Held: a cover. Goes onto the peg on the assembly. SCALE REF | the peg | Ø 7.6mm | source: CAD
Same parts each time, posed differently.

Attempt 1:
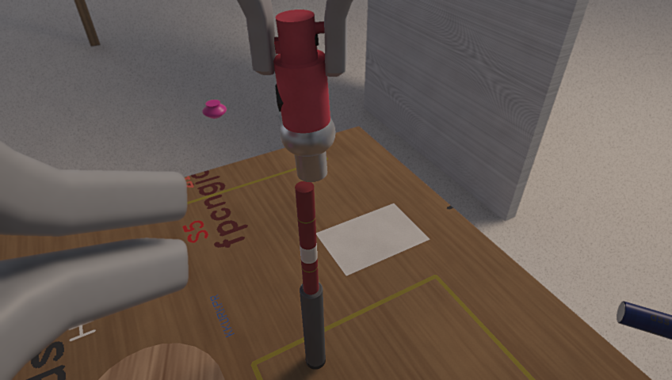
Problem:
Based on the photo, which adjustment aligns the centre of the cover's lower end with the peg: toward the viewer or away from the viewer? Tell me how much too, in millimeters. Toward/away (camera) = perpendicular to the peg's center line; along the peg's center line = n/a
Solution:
0 mm
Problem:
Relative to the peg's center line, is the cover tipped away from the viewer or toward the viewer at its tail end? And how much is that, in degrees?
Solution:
0°

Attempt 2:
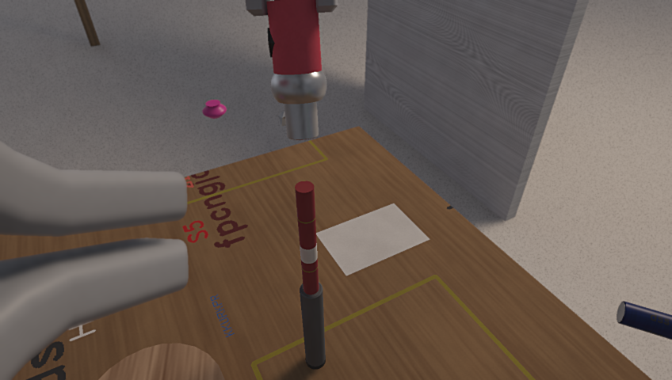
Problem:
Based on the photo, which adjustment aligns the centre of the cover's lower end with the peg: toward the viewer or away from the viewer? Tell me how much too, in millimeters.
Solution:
3 mm toward
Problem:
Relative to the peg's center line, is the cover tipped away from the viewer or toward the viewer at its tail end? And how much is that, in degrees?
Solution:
17° away

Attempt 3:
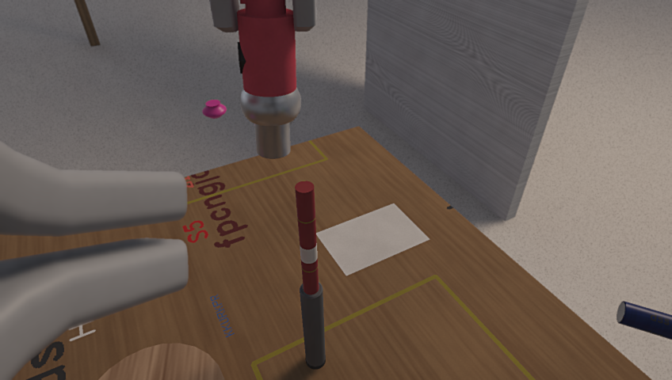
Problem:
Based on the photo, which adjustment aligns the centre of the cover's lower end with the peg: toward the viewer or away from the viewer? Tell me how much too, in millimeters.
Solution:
6 mm away
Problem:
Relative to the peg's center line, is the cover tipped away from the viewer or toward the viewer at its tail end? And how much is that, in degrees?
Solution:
5° away

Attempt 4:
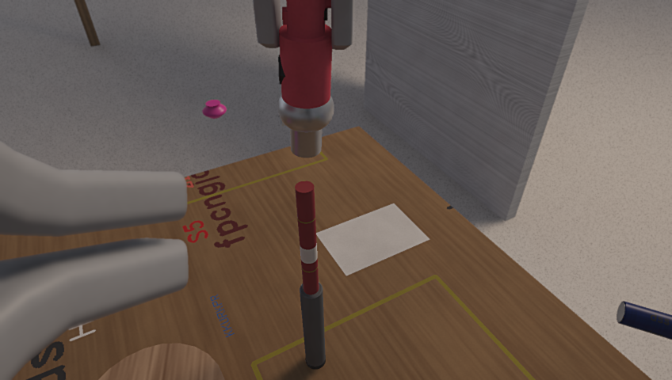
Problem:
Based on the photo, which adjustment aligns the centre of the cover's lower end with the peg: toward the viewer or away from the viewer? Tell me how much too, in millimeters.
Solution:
5 mm toward
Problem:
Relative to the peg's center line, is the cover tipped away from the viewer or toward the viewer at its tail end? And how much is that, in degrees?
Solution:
4° toward

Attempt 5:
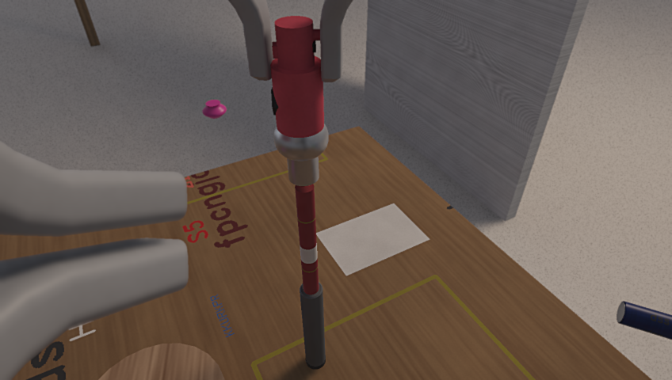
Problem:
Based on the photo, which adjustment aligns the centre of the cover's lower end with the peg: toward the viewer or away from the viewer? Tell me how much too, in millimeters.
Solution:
0 mm
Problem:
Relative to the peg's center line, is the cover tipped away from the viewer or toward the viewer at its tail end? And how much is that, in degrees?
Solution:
0°

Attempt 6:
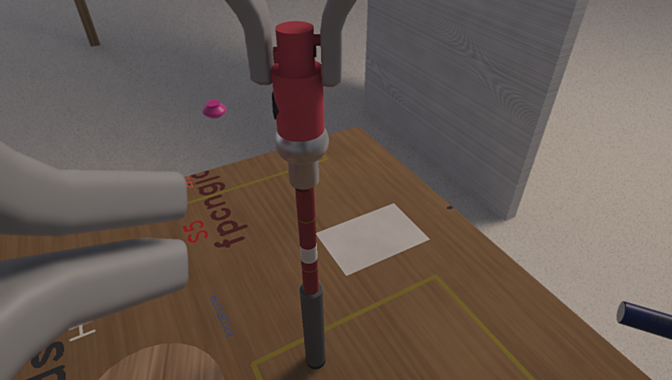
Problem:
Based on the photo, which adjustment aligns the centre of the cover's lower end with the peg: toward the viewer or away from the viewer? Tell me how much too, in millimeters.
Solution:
0 mm
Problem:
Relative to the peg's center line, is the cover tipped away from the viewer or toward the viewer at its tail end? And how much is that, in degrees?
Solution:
0°

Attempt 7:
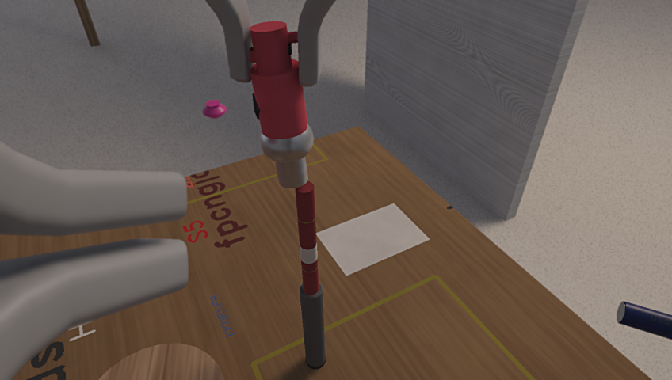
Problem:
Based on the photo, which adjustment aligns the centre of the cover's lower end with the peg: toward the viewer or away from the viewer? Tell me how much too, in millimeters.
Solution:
2 mm toward
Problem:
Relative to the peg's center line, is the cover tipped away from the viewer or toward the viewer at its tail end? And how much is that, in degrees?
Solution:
3° away

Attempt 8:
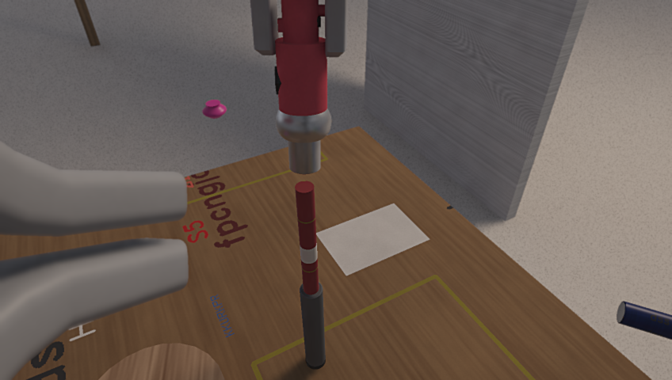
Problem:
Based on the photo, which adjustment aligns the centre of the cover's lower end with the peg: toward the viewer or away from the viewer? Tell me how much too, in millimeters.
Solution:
2 mm away
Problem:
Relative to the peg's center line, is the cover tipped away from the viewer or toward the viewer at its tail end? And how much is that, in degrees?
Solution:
10° away
